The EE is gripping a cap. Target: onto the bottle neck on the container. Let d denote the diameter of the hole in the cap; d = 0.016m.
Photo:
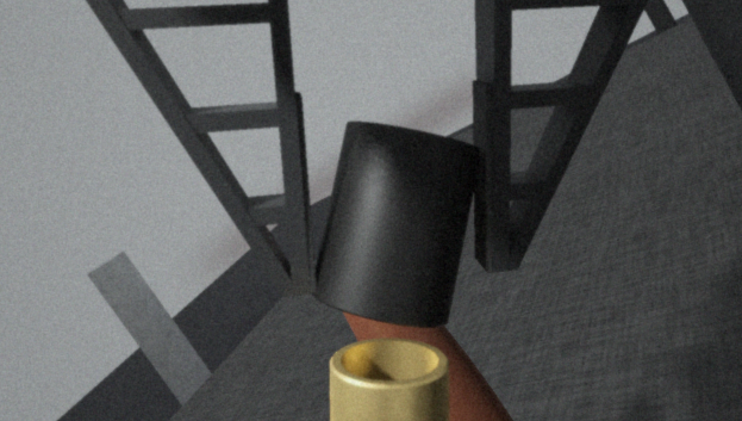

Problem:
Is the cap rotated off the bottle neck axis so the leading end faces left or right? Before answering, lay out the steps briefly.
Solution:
Leading end at x=378, y=306
20 mm back along its center line: x=405, y=174
If it were straight, that would be at x=376, y=172
The difference has a component of 29.0 px right
At about 6.69 px/mm, that's 29.0 / 6.69 = 4.3 mm
Its back end leans asin(4.3 / 20) = 12° that way, so its leading end points left
=> Left

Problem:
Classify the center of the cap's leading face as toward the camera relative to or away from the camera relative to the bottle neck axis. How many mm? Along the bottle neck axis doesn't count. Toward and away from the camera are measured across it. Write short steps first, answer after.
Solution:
Leading end at x=378, y=306, bottle neck at x=389, y=359
Gap along the axis ≈ 2.7 mm
Pushed straight on, it lands at x=378, y=324
Its miss has a component of 34.8 px away from the camera
Scale that way ≈ 2.72 px/mm
Offset = 34.8 / 2.72 = 12.8 mm
=> Away, 12.8 mm

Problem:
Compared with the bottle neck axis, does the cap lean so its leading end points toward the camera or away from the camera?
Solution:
Toward

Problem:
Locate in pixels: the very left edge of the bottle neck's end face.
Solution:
x=329, y=359

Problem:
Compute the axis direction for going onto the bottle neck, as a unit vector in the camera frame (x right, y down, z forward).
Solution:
[0.01, 1.00, 0.04]

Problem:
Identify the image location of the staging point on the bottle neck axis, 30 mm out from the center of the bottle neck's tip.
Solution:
x=386, y=122

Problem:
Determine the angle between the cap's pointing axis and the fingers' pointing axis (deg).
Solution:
22 deg

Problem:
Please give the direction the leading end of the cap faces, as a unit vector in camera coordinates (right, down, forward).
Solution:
[-0.21, 0.98, -0.08]

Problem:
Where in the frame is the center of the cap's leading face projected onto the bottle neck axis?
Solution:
x=388, y=338

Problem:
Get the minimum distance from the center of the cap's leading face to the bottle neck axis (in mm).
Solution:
12.9 mm
